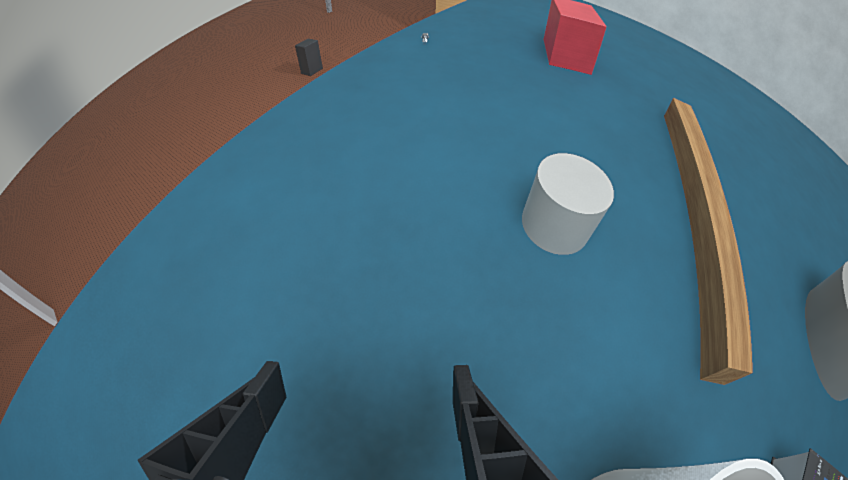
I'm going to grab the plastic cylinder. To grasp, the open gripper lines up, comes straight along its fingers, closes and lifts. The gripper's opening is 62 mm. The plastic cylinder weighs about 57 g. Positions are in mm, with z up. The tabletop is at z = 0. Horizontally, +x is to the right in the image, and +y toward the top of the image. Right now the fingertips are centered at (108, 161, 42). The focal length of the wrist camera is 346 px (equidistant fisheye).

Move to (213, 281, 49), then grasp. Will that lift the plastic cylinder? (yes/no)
no

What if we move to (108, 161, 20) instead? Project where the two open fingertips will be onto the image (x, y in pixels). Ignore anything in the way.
(301, 390) and (448, 393)

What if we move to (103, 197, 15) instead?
(304, 317) and (434, 318)

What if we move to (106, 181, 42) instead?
(285, 328) and (444, 330)

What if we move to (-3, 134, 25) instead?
(109, 399) and (194, 425)
